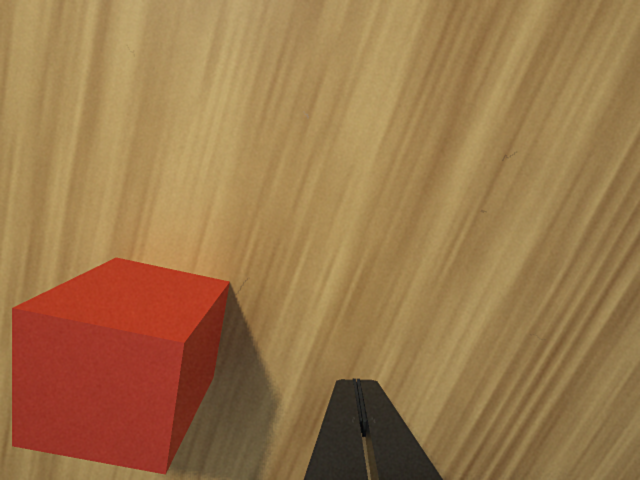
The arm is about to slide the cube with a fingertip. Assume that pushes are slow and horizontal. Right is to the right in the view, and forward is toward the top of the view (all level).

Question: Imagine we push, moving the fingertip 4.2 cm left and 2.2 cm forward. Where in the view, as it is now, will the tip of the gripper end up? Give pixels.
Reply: [200, 314]

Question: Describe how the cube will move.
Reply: It slides, and turns counterclockwise by about 25° (seen from above).
